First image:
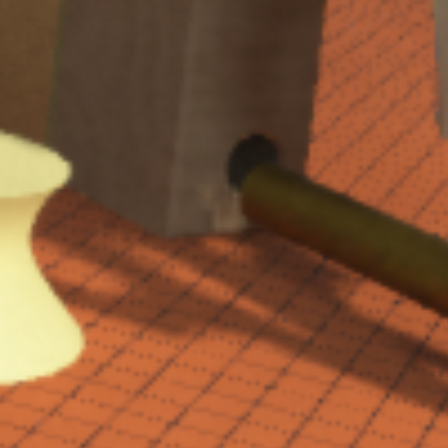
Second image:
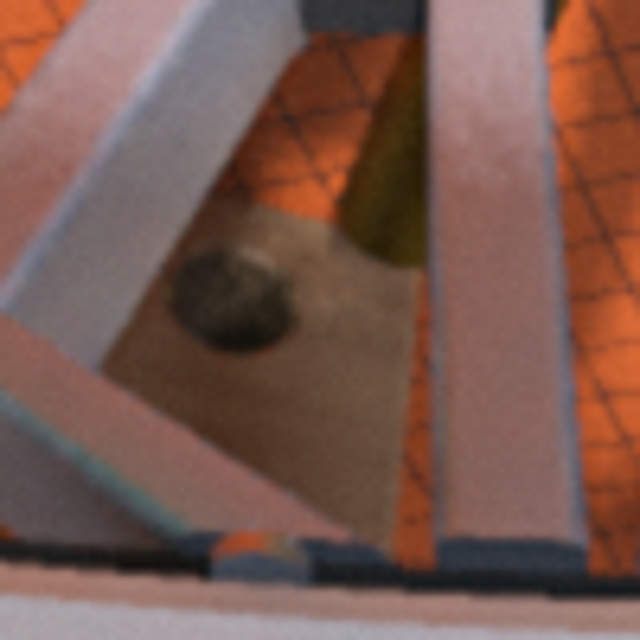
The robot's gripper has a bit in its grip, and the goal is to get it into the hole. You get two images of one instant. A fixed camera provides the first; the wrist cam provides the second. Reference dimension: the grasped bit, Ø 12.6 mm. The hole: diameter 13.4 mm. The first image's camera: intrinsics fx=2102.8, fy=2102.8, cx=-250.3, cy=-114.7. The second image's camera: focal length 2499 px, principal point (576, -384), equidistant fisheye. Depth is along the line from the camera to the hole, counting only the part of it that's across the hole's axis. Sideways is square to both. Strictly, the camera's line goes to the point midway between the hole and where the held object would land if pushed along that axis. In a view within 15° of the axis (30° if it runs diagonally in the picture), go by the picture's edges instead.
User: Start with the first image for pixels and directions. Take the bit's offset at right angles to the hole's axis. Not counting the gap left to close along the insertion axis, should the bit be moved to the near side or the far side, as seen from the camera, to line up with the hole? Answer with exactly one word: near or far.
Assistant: far
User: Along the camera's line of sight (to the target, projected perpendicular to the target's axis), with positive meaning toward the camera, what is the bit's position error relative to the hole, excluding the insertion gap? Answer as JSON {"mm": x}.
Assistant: {"mm": 11.8}
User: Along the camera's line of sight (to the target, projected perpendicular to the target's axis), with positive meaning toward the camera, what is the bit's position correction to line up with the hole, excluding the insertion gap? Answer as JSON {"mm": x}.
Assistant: {"mm": -11.8}
